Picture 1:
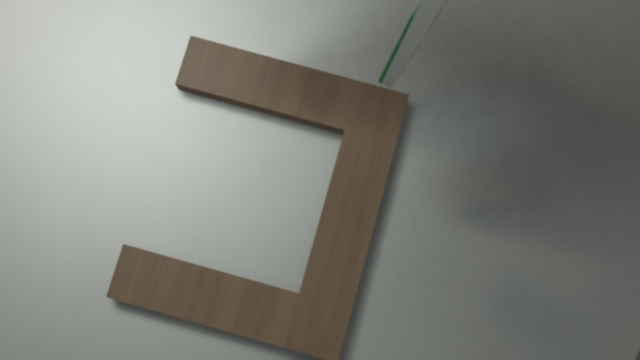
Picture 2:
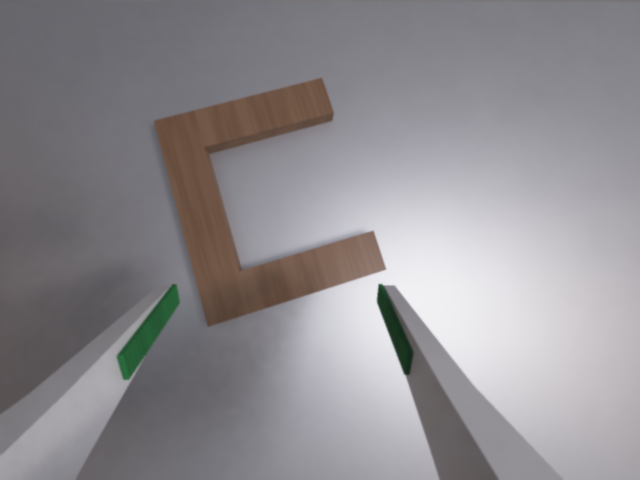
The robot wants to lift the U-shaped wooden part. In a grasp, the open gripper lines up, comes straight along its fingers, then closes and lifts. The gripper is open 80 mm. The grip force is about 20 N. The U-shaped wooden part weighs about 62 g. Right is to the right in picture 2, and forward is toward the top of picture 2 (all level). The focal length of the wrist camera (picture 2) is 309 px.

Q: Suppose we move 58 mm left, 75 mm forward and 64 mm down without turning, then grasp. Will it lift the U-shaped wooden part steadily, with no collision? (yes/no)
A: no

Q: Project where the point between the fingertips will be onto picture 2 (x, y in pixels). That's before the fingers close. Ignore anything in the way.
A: (197, 168)
